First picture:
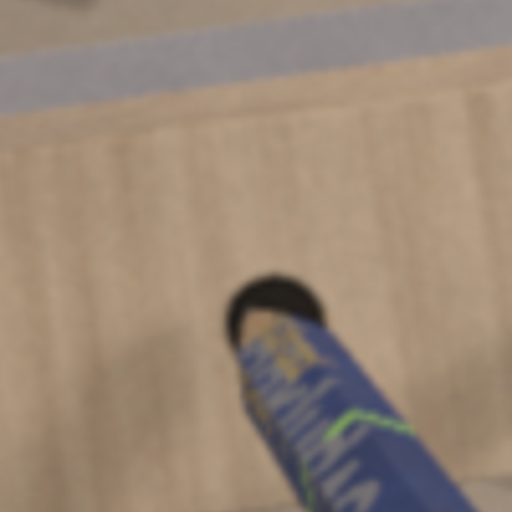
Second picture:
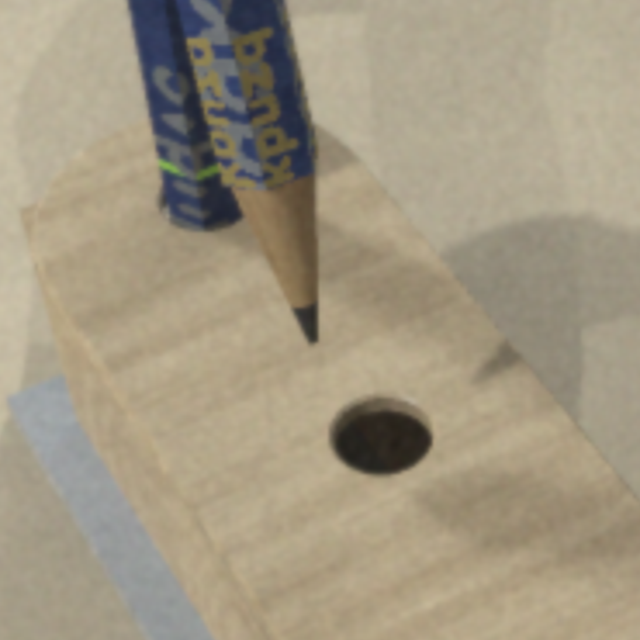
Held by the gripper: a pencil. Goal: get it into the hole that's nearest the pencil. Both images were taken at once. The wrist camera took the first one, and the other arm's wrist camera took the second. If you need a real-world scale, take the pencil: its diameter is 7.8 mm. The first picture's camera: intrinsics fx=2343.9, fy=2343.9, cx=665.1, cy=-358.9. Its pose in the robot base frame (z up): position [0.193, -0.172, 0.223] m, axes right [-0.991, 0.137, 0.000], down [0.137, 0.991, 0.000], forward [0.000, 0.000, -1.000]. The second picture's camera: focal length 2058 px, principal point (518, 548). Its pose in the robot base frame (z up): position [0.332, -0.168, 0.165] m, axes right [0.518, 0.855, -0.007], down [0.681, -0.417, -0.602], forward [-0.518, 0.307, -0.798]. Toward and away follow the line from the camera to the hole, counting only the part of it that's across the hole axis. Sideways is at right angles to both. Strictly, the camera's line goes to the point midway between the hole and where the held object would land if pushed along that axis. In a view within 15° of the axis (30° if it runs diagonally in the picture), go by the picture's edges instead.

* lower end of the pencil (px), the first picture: (249, 314)
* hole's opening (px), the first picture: (273, 328)
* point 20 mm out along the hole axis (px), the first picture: (227, 410)
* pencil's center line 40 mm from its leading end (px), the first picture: (373, 491)
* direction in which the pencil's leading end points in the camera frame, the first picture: [-0.35, 0.01, 0.94]
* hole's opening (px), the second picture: (382, 433)
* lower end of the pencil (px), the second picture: (313, 341)
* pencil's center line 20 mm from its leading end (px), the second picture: (255, 99)
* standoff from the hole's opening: 1.3 cm
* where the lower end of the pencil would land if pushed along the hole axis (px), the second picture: (326, 448)
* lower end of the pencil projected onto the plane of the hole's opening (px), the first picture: (278, 268)
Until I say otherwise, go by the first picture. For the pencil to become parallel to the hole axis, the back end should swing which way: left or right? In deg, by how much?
left, 17°
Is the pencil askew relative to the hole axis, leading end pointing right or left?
left
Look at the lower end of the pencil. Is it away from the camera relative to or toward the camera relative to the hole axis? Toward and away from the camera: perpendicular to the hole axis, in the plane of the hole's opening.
toward
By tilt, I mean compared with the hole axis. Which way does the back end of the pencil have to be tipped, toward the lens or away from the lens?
Away from the lens
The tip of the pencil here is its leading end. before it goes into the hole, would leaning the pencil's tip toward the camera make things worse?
no
